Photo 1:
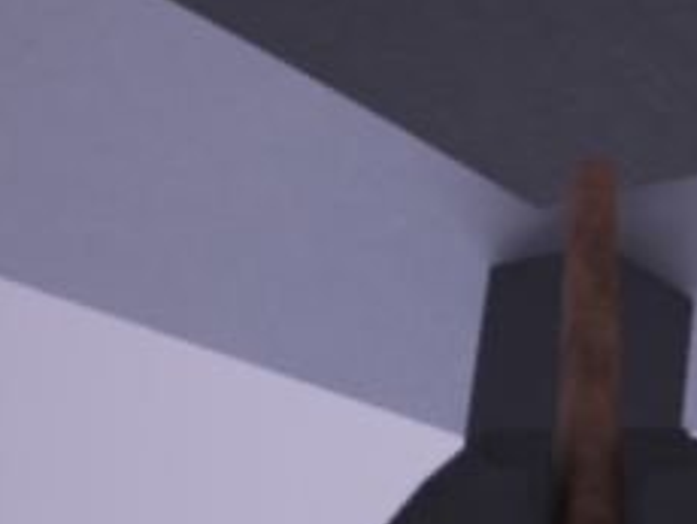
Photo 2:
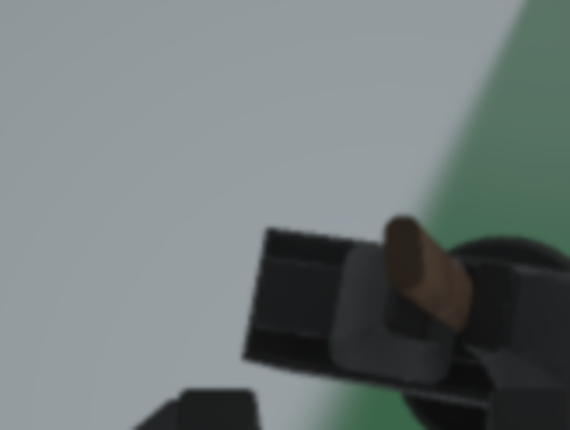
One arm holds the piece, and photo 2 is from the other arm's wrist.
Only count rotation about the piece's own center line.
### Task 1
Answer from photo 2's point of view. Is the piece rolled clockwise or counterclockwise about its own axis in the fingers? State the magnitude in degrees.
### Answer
counterclockwise, 15°
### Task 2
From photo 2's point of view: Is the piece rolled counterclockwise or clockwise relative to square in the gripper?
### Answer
counterclockwise
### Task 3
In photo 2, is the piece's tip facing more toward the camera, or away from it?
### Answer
toward
